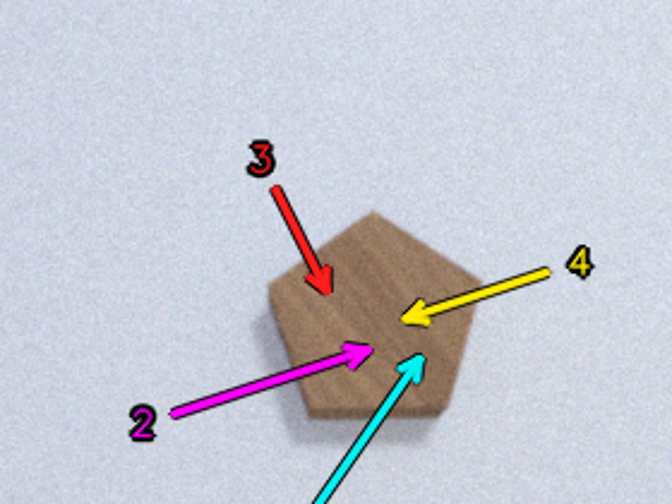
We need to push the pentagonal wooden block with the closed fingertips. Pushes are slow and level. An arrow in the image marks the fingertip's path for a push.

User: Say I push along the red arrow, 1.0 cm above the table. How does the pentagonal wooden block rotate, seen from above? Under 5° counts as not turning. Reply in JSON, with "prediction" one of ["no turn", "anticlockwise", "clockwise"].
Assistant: {"prediction": "anticlockwise"}

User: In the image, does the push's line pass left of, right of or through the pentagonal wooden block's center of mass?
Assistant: Left of it

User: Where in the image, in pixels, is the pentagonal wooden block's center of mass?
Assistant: [373, 325]

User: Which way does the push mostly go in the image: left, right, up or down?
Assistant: down
